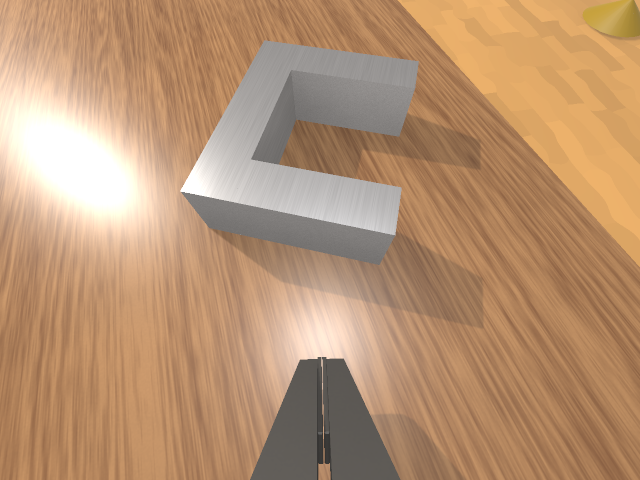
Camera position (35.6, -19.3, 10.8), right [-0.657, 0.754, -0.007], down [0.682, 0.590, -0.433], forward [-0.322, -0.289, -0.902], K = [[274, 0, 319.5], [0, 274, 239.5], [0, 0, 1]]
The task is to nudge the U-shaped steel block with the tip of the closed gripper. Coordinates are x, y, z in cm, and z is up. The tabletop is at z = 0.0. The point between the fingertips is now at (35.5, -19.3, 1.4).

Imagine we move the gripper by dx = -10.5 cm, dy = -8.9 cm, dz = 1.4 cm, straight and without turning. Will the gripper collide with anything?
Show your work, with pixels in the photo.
Path of the gripper's tip: (322, 369) to (326, 54)
Height above the table: 1.4 cm to 2.8 cm
After 4.2 cm, a finger hits the U-shaped steel block at (342, 230).
Answer: Yes.

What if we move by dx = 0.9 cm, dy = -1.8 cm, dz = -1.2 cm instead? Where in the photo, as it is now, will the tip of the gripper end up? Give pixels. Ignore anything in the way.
(269, 353)

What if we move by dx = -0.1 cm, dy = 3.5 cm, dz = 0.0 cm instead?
(420, 461)

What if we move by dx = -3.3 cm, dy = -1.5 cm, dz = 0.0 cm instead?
(351, 265)

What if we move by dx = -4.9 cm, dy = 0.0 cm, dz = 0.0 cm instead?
(409, 258)
